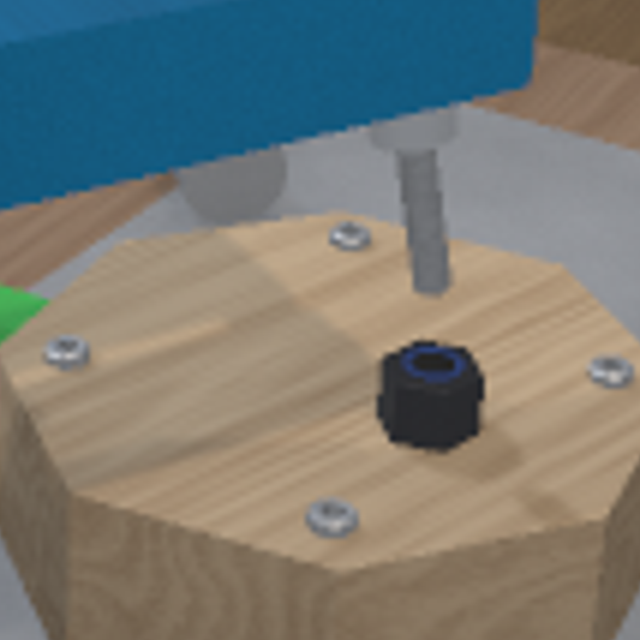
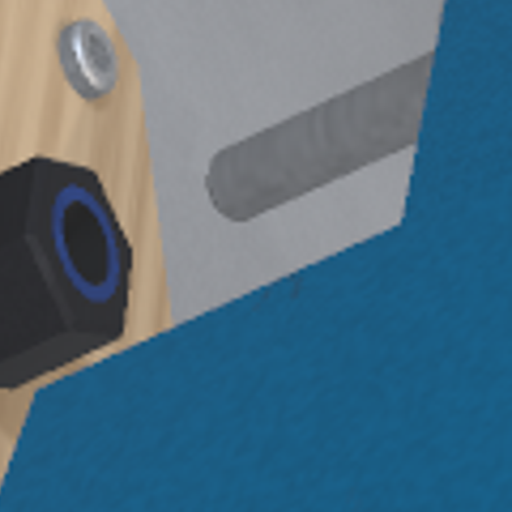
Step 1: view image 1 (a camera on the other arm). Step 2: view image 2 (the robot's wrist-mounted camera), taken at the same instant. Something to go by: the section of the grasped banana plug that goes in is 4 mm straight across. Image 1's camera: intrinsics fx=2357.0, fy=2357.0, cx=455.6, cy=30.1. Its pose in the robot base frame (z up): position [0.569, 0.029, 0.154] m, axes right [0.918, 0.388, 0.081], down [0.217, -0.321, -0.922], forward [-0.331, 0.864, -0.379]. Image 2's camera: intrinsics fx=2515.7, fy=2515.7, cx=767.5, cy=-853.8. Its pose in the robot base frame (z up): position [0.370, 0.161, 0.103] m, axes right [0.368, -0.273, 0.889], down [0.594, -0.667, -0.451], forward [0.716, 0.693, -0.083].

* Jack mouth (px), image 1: (433, 363)
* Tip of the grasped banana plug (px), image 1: (433, 289)
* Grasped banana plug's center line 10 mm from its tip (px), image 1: (422, 203)
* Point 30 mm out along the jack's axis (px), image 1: (456, 100)
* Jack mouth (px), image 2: (85, 243)
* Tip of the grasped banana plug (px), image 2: (224, 189)
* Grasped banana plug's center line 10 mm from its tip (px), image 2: (368, 122)
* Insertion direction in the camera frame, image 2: [-0.89, 0.45, 0.08]
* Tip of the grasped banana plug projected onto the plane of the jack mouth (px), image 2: (83, 257)
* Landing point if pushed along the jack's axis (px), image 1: (426, 366)

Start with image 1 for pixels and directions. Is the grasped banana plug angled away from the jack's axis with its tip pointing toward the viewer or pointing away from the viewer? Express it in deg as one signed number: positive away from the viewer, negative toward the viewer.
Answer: +2.0

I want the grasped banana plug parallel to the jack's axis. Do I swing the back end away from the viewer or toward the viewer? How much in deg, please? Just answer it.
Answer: 2.0 deg away

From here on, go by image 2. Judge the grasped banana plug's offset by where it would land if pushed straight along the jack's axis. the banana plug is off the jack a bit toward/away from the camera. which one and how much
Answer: toward, 0.8 mm

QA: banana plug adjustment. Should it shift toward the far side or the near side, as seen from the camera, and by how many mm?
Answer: Far side, 0.8 mm
